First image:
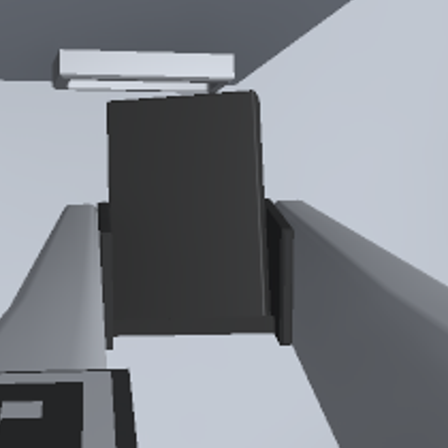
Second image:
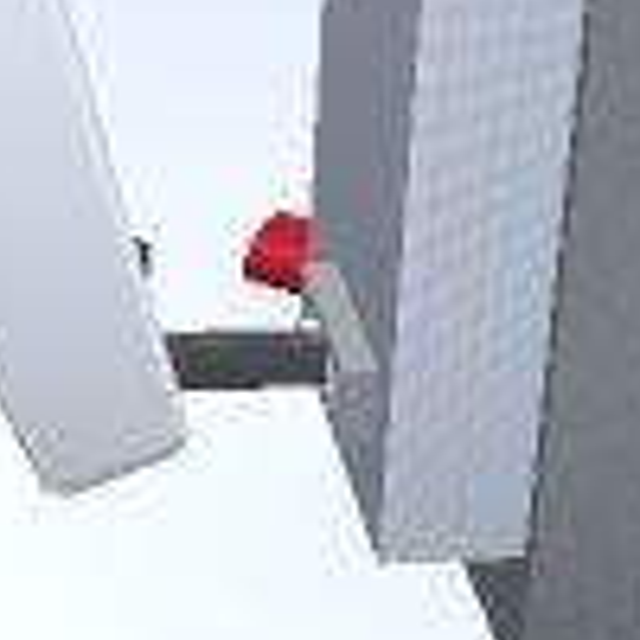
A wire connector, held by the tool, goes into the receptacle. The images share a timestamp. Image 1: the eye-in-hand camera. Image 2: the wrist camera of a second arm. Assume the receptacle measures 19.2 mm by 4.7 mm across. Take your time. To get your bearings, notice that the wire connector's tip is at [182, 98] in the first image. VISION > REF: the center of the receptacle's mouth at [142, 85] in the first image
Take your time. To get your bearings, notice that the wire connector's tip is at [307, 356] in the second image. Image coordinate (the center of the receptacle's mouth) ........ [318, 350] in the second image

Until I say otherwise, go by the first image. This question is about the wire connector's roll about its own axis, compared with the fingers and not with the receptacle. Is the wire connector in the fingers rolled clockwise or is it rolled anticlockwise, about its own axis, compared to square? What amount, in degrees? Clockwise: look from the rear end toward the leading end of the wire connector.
anticlockwise, 16.6°
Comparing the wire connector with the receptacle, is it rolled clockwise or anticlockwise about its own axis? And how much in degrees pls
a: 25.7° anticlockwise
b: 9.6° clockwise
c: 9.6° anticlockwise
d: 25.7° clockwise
a
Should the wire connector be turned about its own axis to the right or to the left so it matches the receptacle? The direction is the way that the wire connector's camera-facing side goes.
right
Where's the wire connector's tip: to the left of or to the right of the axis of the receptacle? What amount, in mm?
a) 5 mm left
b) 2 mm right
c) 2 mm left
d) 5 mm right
d
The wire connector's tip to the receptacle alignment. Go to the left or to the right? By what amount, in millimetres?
left, 5 mm
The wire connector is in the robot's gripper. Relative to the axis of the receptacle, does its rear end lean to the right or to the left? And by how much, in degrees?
right, 0.1°
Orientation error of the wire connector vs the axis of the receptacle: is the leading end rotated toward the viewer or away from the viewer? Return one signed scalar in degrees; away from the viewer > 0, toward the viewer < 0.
0.3
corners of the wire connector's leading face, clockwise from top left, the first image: [105, 100], [255, 89], [259, 96], [115, 107]
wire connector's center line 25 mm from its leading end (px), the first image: [189, 299]
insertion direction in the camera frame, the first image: [-0.02, -0.98, 0.20]
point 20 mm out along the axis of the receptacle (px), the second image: [112, 358]
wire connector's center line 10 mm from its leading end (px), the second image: [202, 360]
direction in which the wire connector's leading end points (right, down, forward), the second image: [0.98, -0.03, 0.18]
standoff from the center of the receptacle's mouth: 2 mm
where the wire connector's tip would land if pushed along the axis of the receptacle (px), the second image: [328, 355]
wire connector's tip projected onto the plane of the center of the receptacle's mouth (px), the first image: [182, 82]
